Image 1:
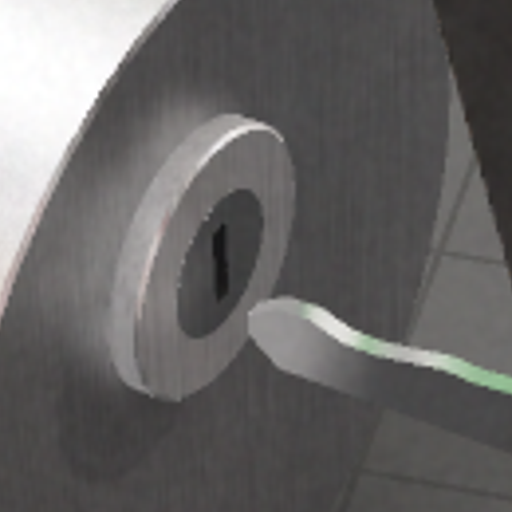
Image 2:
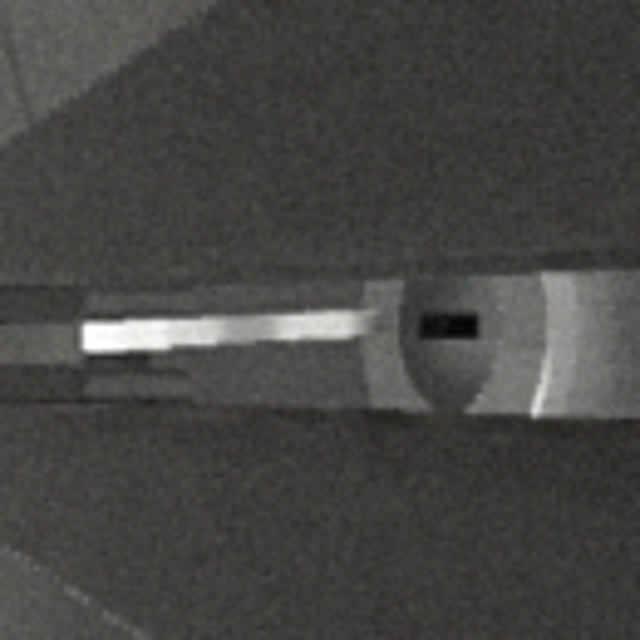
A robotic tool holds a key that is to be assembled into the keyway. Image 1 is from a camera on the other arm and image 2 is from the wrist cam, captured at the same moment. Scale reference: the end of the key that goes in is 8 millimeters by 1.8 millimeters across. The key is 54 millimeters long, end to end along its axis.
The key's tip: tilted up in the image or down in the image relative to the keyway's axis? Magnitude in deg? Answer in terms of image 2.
up, 3°

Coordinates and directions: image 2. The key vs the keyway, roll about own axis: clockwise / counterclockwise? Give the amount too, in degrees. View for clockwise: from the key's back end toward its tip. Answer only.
0°

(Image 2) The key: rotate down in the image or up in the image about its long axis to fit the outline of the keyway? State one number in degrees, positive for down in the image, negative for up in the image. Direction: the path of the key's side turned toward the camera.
0

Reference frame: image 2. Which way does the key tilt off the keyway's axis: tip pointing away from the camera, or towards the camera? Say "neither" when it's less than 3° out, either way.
neither

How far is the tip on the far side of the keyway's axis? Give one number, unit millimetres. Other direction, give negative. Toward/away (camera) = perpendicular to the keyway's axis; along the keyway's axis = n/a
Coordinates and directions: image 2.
4.7

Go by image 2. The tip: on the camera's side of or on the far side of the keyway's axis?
far side

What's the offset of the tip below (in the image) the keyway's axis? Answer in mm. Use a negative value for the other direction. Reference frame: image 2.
-0.3

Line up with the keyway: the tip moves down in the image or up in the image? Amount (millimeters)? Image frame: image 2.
down, 0.3 mm
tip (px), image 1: (253, 318)
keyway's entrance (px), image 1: (220, 263)
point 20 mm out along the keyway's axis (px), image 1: (416, 339)
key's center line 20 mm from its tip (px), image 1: (455, 391)
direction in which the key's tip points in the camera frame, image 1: [-0.90, -0.29, 0.33]
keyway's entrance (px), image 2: (448, 325)
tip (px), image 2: (382, 321)
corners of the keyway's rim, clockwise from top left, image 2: (418, 313), (479, 312), (479, 338), (418, 338)
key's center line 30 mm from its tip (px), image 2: (65, 338)
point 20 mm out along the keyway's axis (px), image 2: (248, 324)
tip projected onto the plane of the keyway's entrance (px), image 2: (415, 322)
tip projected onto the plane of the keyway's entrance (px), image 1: (220, 305)
